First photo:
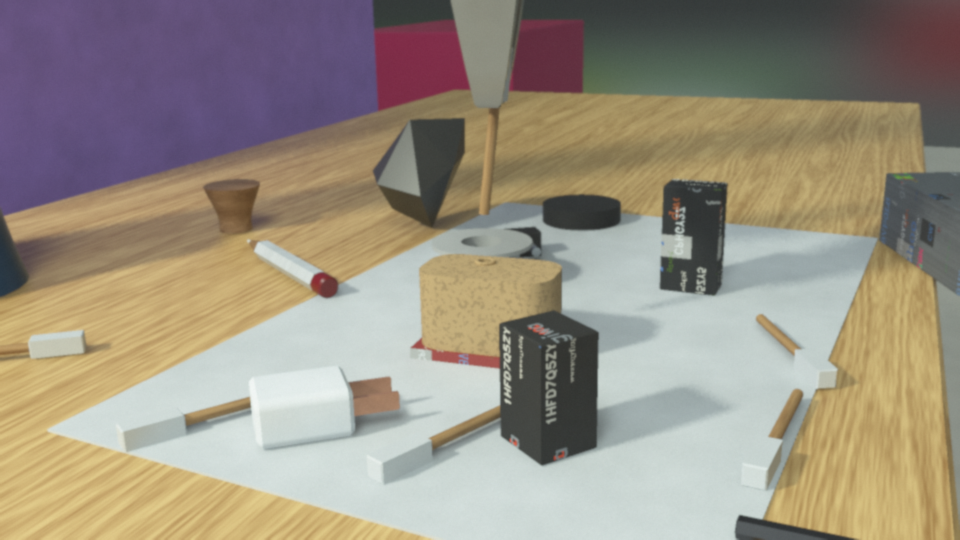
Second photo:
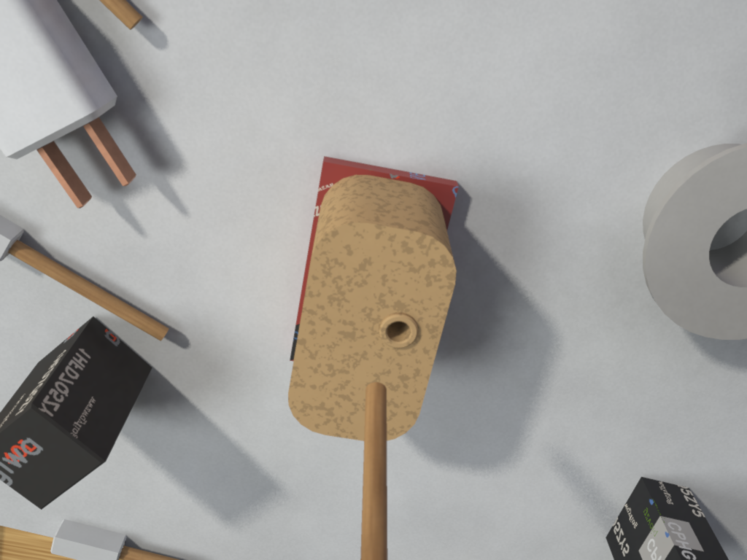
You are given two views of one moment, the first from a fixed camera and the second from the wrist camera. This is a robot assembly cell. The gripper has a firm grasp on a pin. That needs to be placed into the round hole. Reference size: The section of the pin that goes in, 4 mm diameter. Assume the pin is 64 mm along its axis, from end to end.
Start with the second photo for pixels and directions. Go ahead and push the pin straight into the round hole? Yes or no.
No. Swing the pin's rear end 7 degrees nearer to the camera, pivoting on its tip. Move the pin 5 mm to the right and 1 mm nearer to the camera. Then push it straight in.
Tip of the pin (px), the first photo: (484, 213)
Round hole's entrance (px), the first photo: (485, 260)
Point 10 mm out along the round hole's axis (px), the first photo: (484, 235)
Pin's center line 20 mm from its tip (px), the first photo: (489, 163)
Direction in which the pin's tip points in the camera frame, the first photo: [-0.09, 0.94, 0.32]
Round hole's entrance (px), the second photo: (398, 332)
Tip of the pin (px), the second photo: (376, 390)
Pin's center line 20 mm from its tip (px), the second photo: (375, 470)
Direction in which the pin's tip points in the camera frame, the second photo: [0.01, -0.55, 0.84]
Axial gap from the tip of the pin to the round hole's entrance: 20 mm
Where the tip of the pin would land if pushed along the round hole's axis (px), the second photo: (375, 335)
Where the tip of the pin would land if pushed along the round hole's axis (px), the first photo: (485, 263)

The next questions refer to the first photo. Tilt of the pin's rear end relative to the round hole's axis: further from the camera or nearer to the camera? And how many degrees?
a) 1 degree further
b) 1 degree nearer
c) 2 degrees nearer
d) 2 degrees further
c
